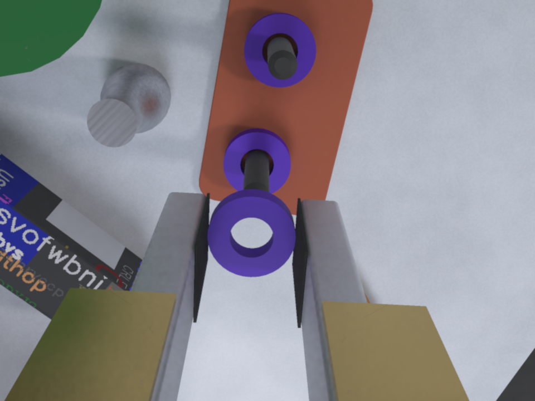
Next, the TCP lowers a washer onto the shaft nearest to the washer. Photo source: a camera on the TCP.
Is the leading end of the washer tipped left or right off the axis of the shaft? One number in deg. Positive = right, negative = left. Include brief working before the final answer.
Leading end at (252, 228)
10 mm back along its center line: (251, 242)
If it were straight, that would be at (251, 242)
The difference has a component of 0.1 px left
At about 3.4 px/mm, that's 0.1 / 3.4 = 0.0 mm
Its rear end leans asin(0.0 / 10) = 0° that way
Final answer: 0
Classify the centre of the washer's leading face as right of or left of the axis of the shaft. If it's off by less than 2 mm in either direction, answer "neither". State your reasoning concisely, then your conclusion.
Leading end at (252, 228), shaft at (255, 197)
Gap along the axis ≈ 18.8 mm
Pushed straight on, it lands at (253, 206)
Its miss has a component of 2.5 px left
Scale that way ≈ 2.97 px/mm
Offset = 2.5 / 2.97 = 0.8 mm
Final answer: neither
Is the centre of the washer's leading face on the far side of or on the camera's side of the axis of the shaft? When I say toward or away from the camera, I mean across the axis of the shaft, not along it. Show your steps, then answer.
Leading end at (252, 228), shaft at (255, 197)
Gap along the axis ≈ 18.8 mm
Pushed straight on, it lands at (253, 206)
Its miss has a component of 9.9 px away from the camera
Scale that way ≈ 2.77 px/mm
Offset = 9.9 / 2.77 = 3.6 mm
Final answer: Far side
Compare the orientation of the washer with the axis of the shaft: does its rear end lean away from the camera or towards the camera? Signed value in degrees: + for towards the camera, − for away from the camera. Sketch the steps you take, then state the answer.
Leading end at (252, 228)
10 mm back along its center line: (251, 242)
If it were straight, that would be at (251, 242)
The difference has a component of 0.0 px away from the camera
At about 3.09 px/mm, that's 0.0 / 3.09 = 0.0 mm
Its rear end leans asin(0.0 / 10) = 0° that way
Final answer: 0
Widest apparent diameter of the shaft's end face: 16 px
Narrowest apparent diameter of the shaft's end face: 14 px
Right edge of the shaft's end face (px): (263, 197)
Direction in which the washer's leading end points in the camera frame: [0.00, -0.35, 0.94]
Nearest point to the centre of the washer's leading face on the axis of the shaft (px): (255, 218)
